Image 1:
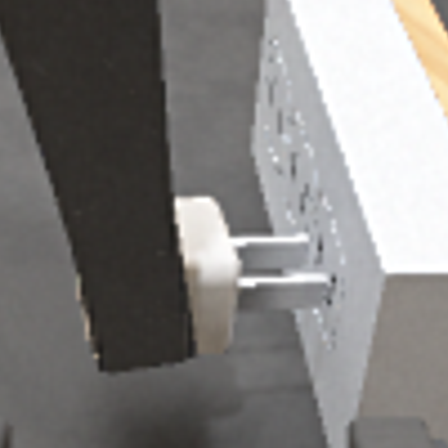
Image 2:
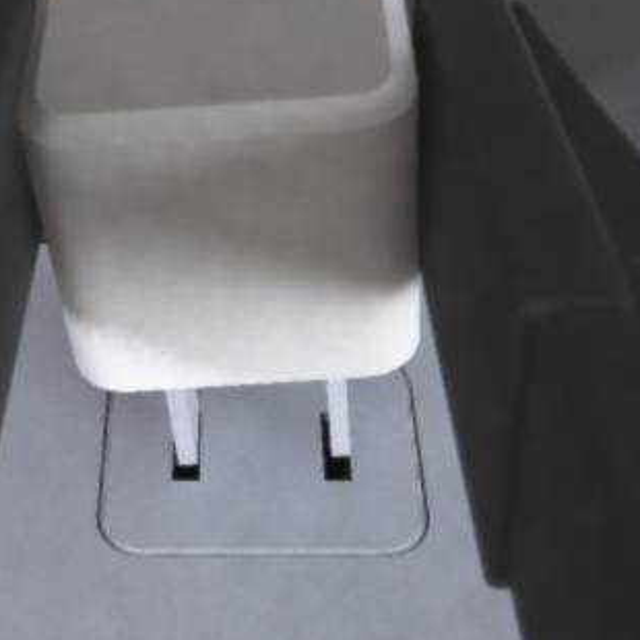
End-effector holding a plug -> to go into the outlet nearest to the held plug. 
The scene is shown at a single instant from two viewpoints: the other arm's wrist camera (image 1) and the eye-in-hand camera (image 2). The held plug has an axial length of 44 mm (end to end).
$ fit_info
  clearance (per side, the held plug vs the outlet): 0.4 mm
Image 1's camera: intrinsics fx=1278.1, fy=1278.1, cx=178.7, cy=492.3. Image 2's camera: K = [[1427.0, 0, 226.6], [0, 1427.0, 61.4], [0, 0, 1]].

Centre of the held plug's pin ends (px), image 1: (316, 271)
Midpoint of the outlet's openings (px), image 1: (325, 271)
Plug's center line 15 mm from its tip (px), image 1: (239, 274)
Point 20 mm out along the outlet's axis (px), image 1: (221, 272)
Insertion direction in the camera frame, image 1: [0.99, -0.03, 0.11]
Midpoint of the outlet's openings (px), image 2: (261, 445)
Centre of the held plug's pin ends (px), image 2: (264, 431)
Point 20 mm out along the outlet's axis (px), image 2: (264, 278)
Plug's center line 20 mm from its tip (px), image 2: (244, 268)
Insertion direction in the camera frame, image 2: [0.00, 0.80, 0.60]
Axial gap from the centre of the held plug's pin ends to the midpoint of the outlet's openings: 2 mm
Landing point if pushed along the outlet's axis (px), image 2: (263, 444)
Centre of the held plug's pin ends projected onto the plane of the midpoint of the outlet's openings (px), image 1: (325, 271)

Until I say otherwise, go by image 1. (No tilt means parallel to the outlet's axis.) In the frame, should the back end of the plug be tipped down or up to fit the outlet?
up

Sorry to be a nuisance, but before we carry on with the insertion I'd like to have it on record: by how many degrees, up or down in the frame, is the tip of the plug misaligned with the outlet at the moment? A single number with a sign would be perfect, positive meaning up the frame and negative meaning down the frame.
+2°

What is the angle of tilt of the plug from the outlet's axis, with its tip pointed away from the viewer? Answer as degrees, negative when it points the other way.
5

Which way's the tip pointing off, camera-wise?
Away from the camera.
